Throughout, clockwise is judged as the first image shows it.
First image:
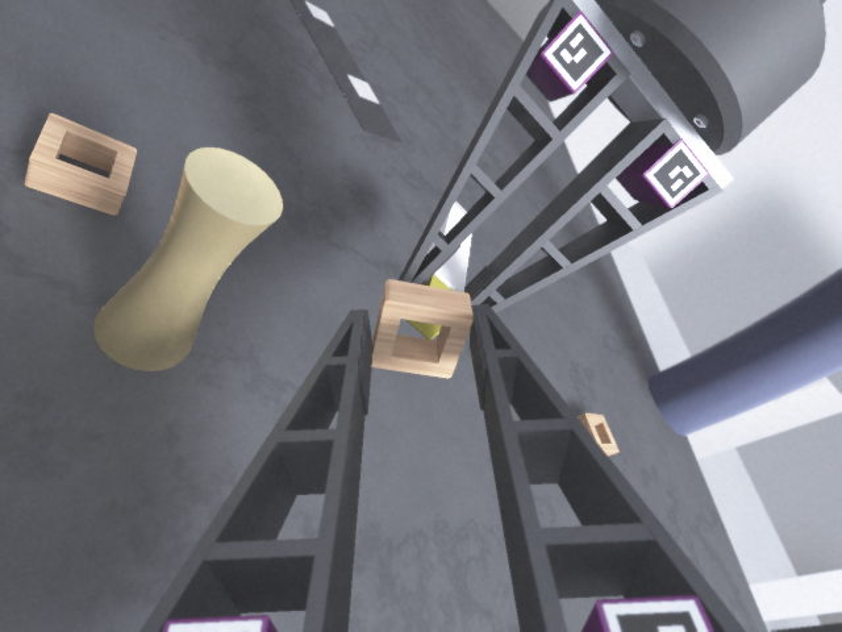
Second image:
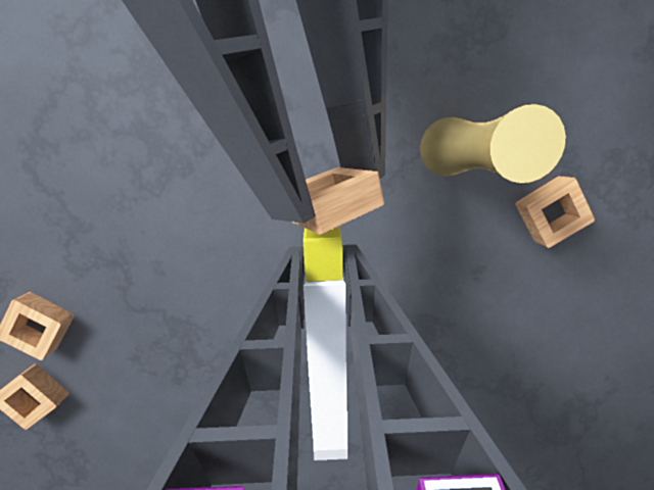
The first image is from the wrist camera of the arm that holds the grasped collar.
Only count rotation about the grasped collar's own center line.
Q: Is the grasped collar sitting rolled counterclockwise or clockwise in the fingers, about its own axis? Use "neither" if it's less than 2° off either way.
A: Clockwise
